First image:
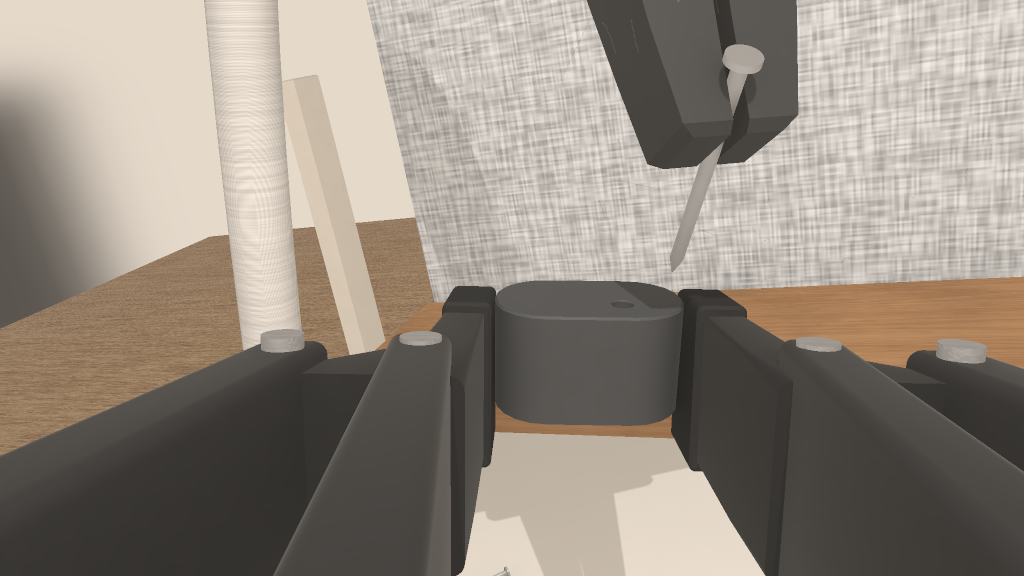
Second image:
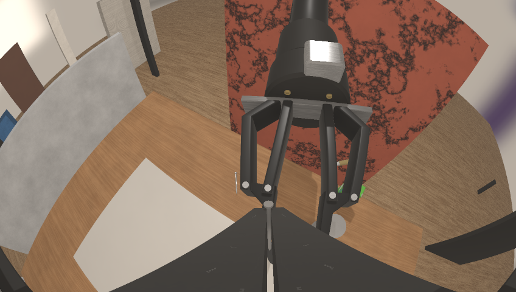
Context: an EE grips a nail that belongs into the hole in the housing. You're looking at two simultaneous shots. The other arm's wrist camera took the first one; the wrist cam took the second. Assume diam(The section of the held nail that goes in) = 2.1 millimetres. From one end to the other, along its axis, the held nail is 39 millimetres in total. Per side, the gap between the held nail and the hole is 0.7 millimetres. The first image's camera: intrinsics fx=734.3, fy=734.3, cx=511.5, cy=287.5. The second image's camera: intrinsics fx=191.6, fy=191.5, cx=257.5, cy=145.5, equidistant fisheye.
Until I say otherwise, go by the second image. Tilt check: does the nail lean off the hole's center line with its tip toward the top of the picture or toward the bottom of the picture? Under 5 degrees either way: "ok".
down
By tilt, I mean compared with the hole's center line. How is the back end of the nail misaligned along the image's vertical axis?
Tilted up
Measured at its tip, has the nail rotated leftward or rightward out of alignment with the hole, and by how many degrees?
Leftward, 2.6°
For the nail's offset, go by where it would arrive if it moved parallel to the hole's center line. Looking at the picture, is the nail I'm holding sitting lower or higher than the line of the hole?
lower
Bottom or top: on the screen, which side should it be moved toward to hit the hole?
top
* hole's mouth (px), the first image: (622, 304)
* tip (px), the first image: (672, 271)
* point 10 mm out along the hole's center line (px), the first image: (626, 242)
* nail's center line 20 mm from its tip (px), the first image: (704, 176)
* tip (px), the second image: (269, 250)
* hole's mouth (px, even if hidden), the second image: (283, 248)
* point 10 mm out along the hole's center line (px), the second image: (283, 247)
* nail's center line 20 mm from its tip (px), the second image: (269, 229)
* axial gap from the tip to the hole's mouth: 5 mm
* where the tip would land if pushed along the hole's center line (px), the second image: (270, 250)
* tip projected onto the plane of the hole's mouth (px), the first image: (670, 299)
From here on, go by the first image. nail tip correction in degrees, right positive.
8.5
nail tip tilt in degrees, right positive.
-8.5
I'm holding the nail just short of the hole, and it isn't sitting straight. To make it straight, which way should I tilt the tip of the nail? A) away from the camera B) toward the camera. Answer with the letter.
B
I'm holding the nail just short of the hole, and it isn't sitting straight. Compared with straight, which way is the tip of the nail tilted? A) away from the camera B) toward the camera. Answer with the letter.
A
